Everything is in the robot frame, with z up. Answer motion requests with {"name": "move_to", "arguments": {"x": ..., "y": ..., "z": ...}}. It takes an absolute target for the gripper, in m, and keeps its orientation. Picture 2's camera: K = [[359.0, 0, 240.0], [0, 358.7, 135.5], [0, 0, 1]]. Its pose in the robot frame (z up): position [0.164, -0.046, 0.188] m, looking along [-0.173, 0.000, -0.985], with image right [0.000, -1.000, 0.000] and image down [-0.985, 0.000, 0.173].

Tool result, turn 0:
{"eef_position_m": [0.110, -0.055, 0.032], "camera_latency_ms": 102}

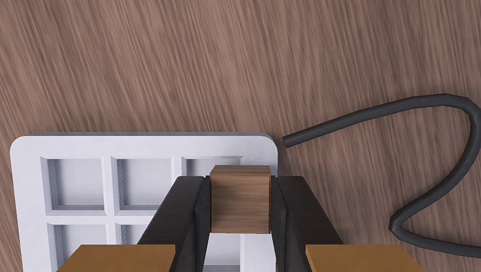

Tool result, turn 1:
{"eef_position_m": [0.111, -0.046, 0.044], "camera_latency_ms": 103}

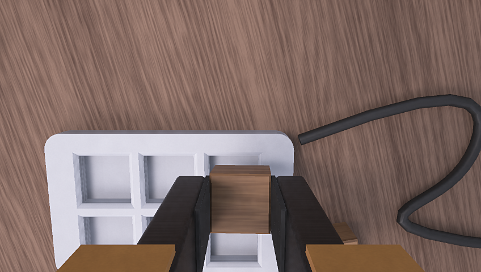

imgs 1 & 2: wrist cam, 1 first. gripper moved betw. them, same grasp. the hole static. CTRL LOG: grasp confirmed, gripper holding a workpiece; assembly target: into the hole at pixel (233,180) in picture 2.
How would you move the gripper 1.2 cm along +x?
{"name": "move_to", "arguments": {"x": 0.123, "y": -0.046, "z": 0.044}}
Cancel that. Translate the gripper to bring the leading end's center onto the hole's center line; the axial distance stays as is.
{"name": "move_to", "arguments": {"x": 0.111, "y": -0.042, "z": 0.044}}
